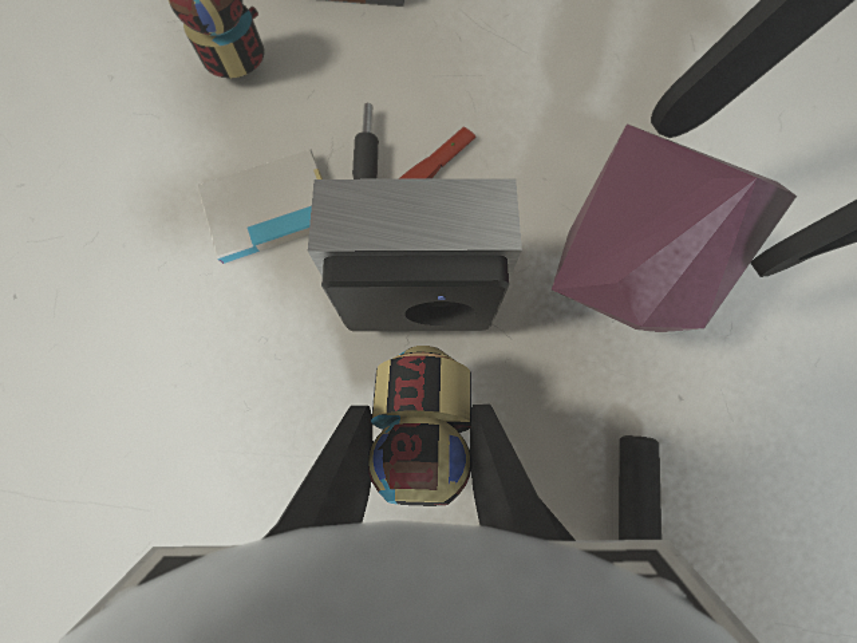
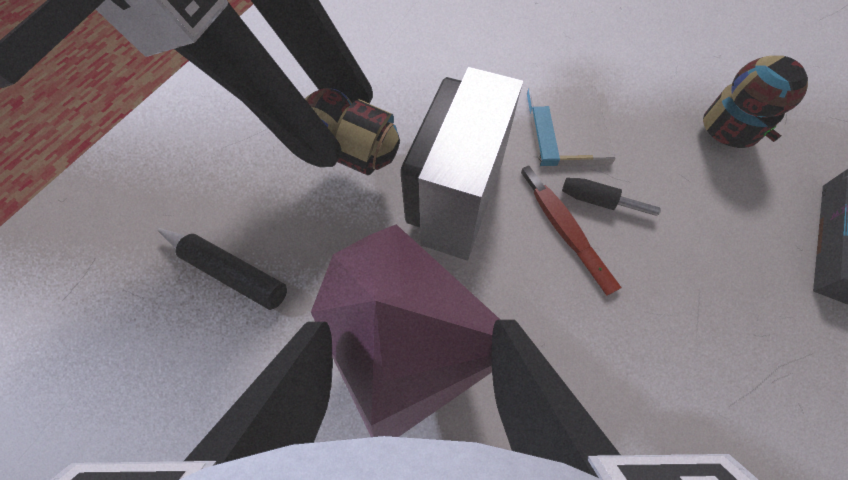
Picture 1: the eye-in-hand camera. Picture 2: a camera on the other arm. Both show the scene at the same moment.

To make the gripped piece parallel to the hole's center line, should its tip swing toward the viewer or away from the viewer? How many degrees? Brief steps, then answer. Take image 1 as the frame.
If it were straight, the gripped piece would be seen about 75° from end-on
It's seen about 67° from end-on
Its back end leans 75 - 67 = 8° toward the viewer, so its tip points away from the viewer
=> 8 degrees toward

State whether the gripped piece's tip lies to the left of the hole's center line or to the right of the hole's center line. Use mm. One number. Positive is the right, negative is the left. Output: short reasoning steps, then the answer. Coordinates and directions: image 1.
Tip at [424, 353], hole at [440, 314]
Gap along the axis ≈ 11.9 mm
Pushed straight in, it lands at [424, 314]
Its miss has a component of 15.6 px to the left
Scale that way ≈ 3.36 px/mm
Offset = 15.6 / 3.36 = 4.6 mm
=> -4.6

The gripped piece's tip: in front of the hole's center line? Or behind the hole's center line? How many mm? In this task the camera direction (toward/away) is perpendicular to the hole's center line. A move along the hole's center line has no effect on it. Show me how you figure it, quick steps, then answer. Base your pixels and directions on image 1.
Image 1: tip at [424, 353], hole at [440, 314]
Image 2: tip at [394, 151], hole at [418, 168]
Let g be the gap along the axis, d the offset away from image 1's camera, and s the offset to the right in image 1
s ≈ -4.7 mm
In image 1 it looks 11.1 mm out along the axis: 0.94 g + 0.34 d + 0.01 s = 11.1
In image 2 it looks -3.9 mm across the axis (down is positive): 0.57 d + 0.82 s = -3.9
Solving: g = 11.9 mm, d = -0.1 mm
=> 0.1 mm in front

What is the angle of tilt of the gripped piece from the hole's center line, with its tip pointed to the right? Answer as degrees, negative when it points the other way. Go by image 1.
2
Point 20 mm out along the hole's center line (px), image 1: [441, 380]
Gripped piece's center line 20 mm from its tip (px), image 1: [421, 421]
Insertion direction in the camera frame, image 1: [-0.01, -0.95, 0.32]
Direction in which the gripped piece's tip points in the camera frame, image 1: [0.03, -0.89, 0.46]
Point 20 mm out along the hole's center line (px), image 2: [371, 155]
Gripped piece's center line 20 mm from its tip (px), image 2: [350, 132]
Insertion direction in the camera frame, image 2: [0.94, 0.30, -0.16]
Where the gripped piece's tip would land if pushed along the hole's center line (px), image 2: [422, 159]

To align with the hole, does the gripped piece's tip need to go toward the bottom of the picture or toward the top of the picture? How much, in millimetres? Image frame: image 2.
3.9 mm down

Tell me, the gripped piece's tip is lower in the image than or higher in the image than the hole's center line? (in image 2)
Higher

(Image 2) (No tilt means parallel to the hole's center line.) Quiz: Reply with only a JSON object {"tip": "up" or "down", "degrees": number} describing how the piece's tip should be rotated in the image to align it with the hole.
{"tip": "up", "degrees": 7}

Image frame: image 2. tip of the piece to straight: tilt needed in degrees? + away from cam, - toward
-6°
